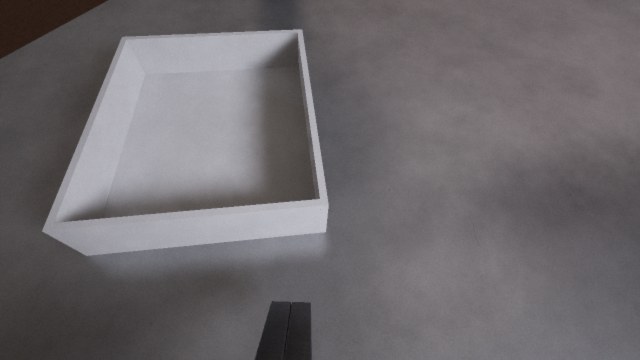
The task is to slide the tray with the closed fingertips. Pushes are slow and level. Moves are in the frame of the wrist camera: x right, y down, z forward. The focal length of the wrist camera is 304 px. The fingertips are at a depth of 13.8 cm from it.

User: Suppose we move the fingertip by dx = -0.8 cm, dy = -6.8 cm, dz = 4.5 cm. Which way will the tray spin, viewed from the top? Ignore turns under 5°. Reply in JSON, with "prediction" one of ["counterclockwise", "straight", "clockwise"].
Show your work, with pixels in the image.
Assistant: The push goes from [291, 311] to [284, 165].
In the image, it goes mostly up.
The center of mass is at [215, 130]. Projected to the push's height, it's at [209, 115].
The push's line passes right of the center of mass.
Pushing up, right of the center of mass, turns it counterclockwise.
Answer: {"prediction": "counterclockwise"}
